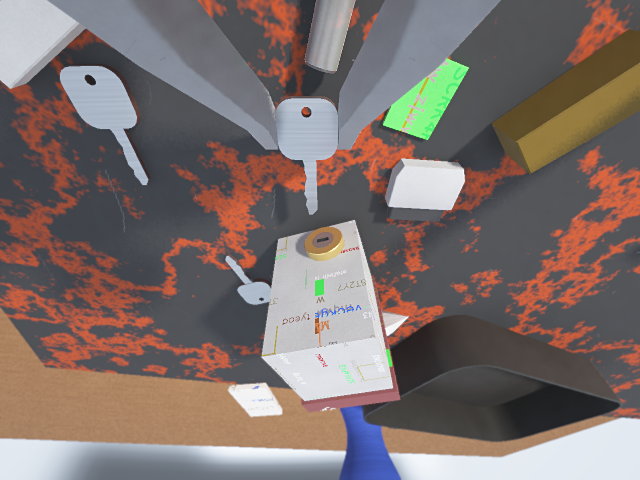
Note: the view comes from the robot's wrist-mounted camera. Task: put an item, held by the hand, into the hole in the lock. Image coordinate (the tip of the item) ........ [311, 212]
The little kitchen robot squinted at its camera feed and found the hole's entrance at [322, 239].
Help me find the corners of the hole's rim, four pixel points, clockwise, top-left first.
[317, 239], [328, 236], [328, 239], [317, 242]

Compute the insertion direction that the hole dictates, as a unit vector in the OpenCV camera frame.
[0.28, 0.71, 0.65]

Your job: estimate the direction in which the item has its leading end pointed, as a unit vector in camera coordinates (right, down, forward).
[0.00, 0.74, 0.67]

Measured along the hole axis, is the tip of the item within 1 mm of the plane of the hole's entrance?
No

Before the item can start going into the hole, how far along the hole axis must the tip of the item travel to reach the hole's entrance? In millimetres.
20.1 mm

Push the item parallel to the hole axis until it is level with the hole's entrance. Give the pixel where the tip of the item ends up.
[322, 240]

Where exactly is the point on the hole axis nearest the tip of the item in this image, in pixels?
[311, 211]

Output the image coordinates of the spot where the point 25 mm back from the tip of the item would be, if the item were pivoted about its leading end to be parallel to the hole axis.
[293, 169]

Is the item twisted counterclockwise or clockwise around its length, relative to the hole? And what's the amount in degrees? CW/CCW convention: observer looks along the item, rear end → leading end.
Can't tell exactly from this view: probably between 20 degrees clockwise and 11 degrees counterclockwise. I'd look again from closer, or from another side.
